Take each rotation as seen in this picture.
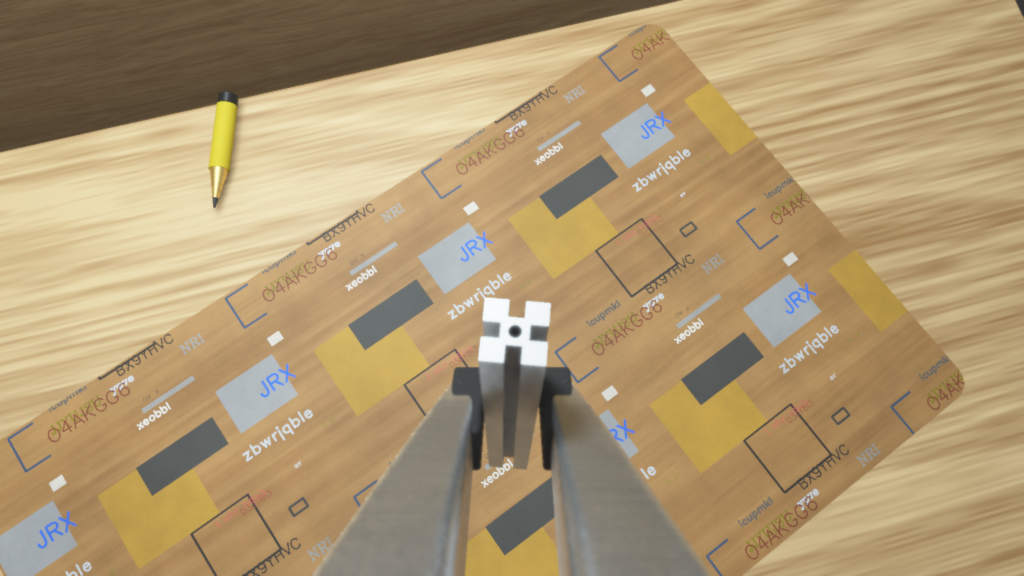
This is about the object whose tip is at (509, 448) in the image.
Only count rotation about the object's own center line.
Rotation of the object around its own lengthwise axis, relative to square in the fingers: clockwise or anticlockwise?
clockwise
